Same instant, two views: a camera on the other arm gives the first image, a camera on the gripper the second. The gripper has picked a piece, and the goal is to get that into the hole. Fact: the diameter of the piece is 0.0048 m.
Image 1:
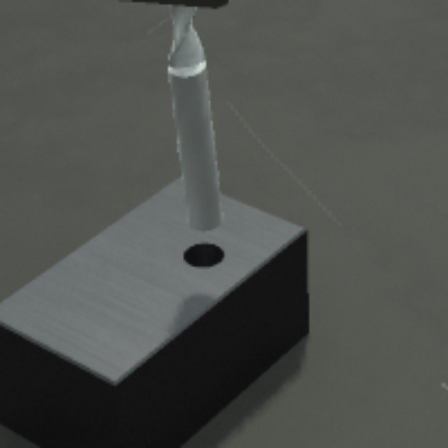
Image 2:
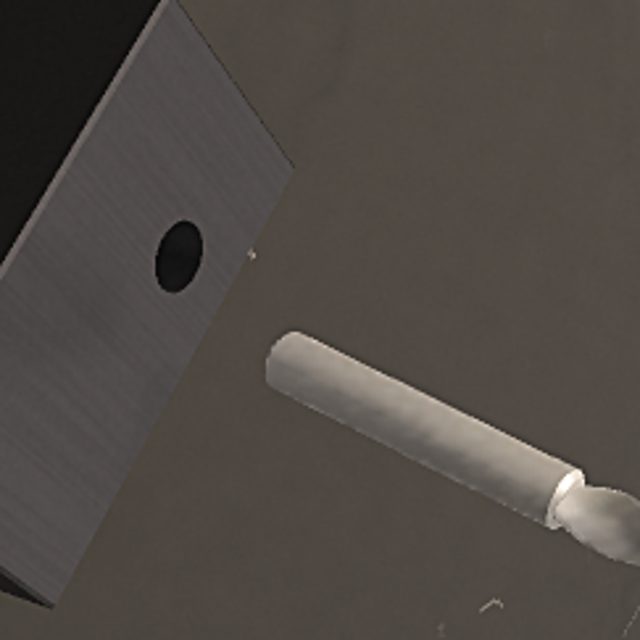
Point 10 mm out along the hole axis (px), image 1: (200, 196)

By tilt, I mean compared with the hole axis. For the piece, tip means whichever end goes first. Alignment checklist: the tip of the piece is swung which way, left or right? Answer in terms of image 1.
right

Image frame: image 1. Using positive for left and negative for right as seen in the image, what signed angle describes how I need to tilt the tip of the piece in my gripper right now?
2.9°
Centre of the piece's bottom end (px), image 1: (205, 221)

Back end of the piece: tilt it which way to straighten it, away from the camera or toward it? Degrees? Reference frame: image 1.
Away from the camera, 8.5°

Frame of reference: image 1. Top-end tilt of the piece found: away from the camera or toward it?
The top end is tilted 8.5° toward the camera.
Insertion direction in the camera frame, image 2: [-0.91, -0.25, 0.33]
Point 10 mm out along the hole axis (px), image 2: (285, 286)
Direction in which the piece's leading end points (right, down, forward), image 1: [0.09, 0.81, 0.58]
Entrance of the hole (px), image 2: (179, 256)

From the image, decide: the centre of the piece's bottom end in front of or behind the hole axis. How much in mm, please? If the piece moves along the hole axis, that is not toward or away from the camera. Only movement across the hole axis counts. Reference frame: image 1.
In front, 5.9 mm
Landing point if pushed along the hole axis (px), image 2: (177, 327)
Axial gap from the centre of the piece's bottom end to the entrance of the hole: 9.9 mm
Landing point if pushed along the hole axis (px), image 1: (208, 280)
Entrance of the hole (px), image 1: (203, 255)
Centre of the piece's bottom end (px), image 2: (281, 357)
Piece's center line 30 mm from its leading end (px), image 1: (184, 44)

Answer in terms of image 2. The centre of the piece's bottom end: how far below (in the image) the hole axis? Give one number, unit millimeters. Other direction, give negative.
5.4

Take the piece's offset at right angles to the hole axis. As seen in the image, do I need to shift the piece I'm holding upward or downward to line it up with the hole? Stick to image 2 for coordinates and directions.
upward

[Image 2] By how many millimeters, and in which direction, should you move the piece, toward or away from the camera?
2.4 mm toward the camera

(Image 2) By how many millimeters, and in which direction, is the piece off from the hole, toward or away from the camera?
2.4 mm away from the camera
